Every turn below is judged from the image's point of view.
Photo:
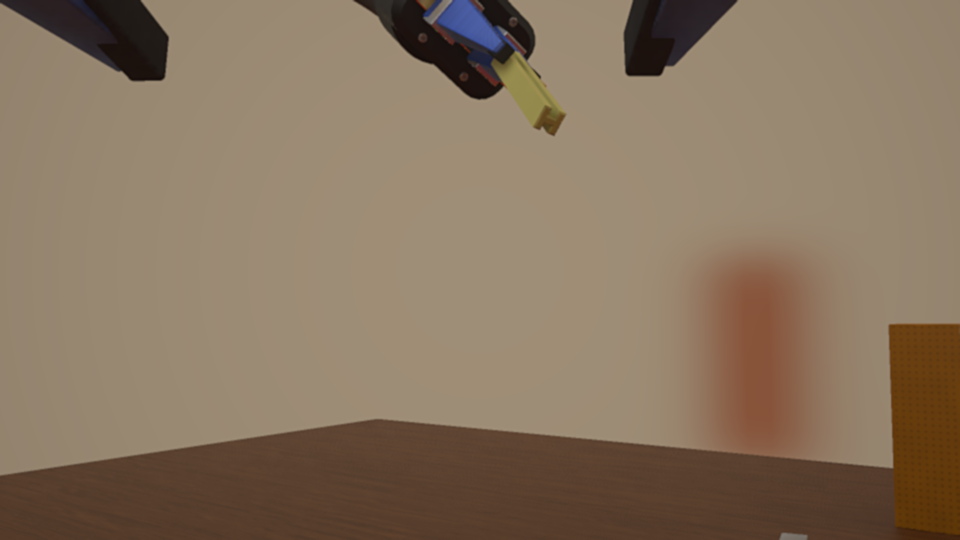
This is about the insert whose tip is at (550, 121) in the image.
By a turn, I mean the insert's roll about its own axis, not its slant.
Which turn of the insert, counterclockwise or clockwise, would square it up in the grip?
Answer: clockwise
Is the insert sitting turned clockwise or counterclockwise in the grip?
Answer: counterclockwise
